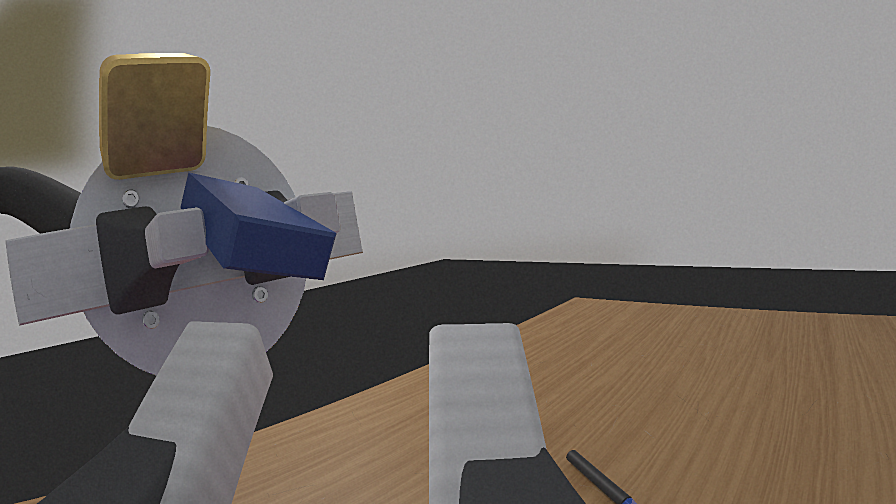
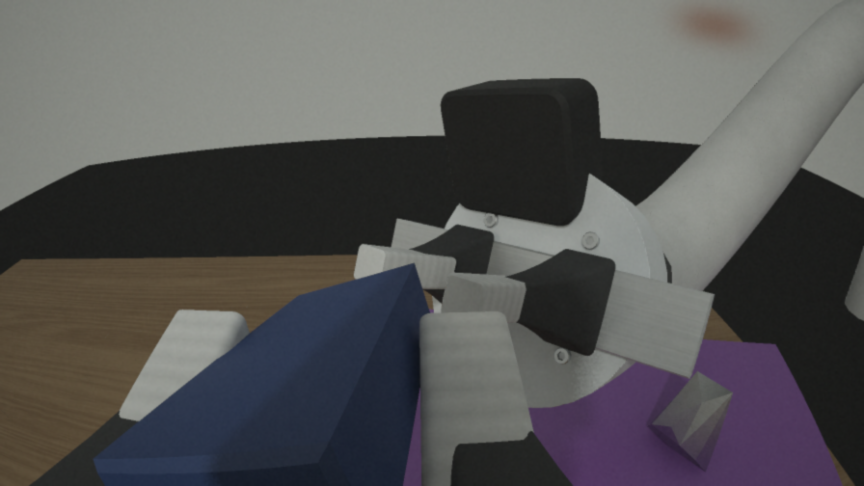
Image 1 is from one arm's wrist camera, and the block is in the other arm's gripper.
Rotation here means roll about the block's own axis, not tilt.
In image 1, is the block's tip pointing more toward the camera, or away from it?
Toward
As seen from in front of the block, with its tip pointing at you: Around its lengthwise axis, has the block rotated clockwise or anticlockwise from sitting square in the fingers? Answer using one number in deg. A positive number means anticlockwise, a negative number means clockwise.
-16
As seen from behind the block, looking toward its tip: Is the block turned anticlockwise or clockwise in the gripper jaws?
Anticlockwise
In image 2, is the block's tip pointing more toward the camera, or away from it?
Away
